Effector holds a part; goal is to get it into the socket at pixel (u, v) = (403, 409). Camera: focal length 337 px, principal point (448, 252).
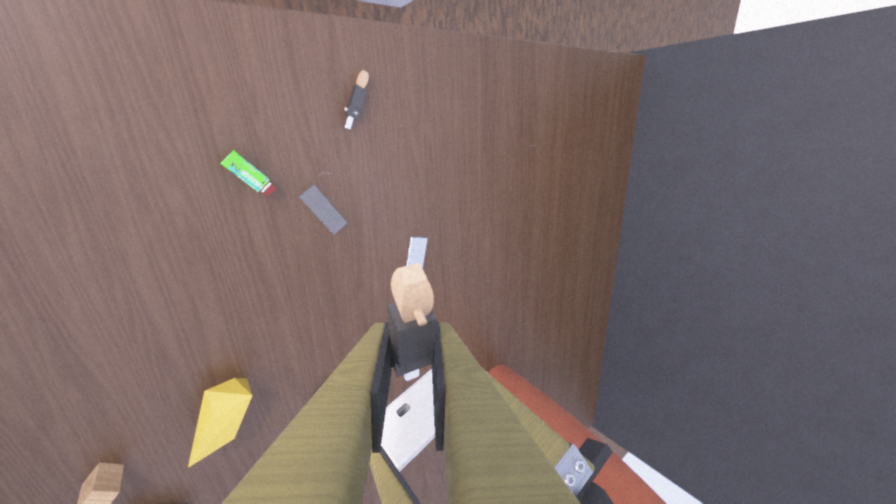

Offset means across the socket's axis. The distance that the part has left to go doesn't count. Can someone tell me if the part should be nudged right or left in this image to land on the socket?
It should be nudged left.
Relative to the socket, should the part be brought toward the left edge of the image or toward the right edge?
It should be brought toward the left edge.
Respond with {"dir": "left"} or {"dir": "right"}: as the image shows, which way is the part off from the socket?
{"dir": "right"}
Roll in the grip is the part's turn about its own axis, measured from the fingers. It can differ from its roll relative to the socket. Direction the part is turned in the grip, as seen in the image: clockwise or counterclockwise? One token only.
counterclockwise
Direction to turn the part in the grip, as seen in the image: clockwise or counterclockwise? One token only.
clockwise
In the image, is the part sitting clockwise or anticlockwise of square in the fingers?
anticlockwise
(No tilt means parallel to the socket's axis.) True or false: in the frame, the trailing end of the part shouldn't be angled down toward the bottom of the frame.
False
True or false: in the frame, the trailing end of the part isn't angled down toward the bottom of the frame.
True
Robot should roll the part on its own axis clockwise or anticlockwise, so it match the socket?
anticlockwise
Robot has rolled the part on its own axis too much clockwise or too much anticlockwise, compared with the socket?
clockwise
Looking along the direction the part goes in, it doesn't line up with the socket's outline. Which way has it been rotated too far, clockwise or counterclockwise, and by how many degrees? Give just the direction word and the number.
clockwise 19
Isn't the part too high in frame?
Yes
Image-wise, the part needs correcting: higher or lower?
Lower
